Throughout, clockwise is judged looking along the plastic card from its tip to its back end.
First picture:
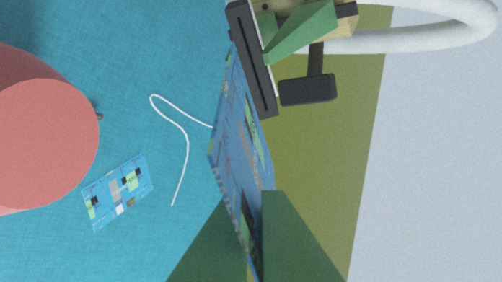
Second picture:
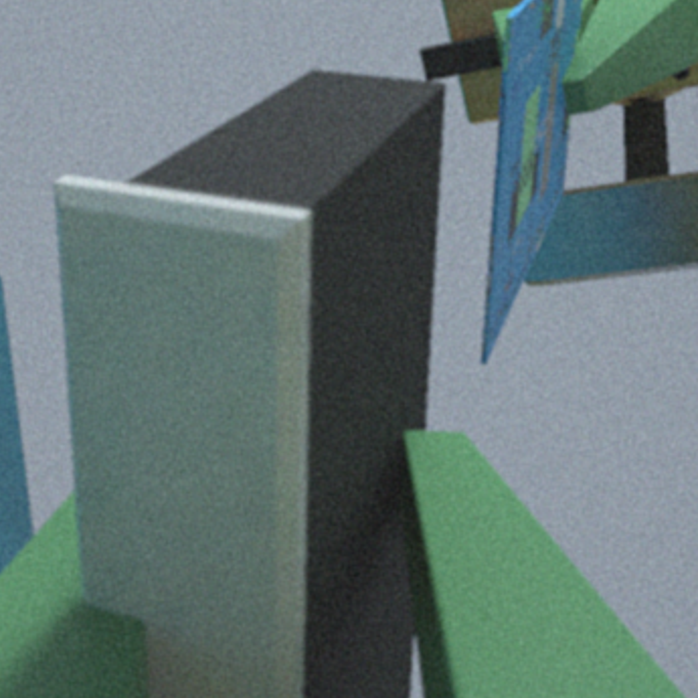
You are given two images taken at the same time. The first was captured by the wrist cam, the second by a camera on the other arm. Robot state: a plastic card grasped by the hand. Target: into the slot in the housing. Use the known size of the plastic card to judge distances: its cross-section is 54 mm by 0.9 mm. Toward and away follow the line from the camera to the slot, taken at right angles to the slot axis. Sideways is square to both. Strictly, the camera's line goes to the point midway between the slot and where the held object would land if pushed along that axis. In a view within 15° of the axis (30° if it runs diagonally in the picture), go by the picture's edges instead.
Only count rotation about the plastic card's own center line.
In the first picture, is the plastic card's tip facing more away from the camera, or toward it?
Away
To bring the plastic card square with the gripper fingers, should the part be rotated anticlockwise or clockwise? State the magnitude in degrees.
16° anticlockwise
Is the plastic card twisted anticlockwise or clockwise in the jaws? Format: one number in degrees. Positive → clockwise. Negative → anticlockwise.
16
